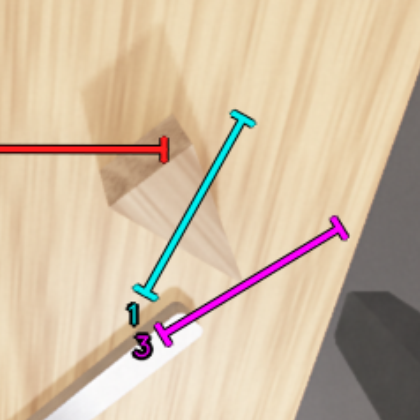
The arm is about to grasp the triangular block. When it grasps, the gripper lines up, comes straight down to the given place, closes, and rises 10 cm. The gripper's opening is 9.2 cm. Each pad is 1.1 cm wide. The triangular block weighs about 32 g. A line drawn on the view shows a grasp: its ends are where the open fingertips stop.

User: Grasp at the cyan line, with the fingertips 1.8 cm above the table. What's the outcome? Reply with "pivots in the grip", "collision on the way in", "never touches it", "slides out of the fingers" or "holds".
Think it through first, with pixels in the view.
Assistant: Open fingertips: [145, 292] and [242, 118]
Way in: clear.
The fingers overlap it by 1.9 cm from their tips.
Width at the pads: 2.9 cm
Once gripped, the pads press on it about 15° from head-on.
Weight: about 32 g
Center of mass: [173, 195], 1.1 cm horizontally from the middle of where it's gripped
The pads can hold that.
Answer: holds
